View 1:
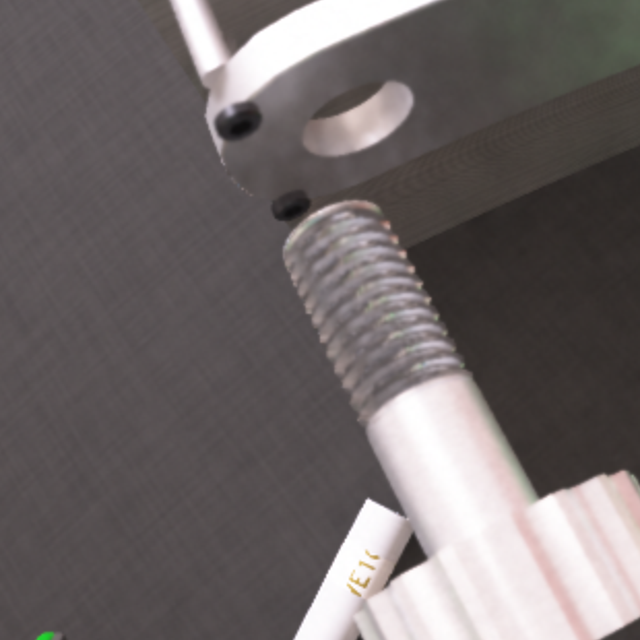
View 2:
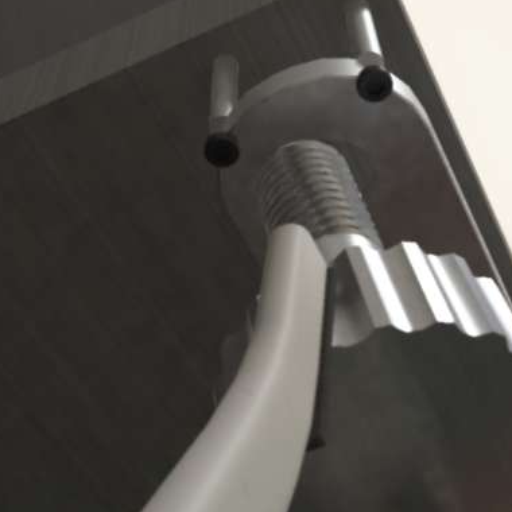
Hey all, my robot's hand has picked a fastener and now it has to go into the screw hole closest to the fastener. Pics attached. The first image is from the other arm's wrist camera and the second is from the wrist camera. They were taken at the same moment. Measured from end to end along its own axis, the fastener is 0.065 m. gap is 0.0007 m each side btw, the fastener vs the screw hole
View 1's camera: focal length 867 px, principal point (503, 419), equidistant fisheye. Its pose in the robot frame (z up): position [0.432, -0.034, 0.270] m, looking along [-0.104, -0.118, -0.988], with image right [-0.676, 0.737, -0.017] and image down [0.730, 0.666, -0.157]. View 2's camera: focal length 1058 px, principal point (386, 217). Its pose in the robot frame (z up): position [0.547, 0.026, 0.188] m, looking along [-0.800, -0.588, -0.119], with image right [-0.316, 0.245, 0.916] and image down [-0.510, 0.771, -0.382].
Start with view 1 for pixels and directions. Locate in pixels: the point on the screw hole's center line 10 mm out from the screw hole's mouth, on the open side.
(385, 174)
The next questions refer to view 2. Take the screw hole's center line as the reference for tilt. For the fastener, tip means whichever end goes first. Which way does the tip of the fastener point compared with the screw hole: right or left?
Left
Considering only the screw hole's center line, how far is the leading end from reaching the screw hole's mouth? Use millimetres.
14.3 mm
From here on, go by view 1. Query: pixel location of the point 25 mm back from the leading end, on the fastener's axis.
(407, 383)
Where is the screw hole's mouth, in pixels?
(358, 119)
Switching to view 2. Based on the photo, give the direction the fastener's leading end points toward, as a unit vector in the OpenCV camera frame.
[-0.23, -0.51, 0.83]
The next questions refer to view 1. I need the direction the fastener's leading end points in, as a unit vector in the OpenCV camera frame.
[-0.46, -0.85, 0.26]
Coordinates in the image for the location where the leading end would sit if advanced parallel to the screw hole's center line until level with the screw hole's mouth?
(296, 155)
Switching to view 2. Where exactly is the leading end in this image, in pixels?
(302, 181)
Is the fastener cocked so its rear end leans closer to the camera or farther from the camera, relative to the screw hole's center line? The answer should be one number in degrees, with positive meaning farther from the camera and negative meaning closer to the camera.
0
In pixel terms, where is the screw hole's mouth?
(331, 182)
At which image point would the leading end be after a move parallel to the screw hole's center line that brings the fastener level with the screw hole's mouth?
(298, 140)
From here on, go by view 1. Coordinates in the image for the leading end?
(332, 235)
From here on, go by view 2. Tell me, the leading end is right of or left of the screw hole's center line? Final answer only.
left
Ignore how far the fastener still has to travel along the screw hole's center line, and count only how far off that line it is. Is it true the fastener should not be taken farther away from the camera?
No
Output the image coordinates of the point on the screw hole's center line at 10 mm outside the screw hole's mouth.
(335, 212)
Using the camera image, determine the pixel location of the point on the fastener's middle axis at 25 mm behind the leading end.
(331, 265)
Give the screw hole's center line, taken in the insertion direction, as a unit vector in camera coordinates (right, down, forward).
[-0.11, -0.53, 0.84]
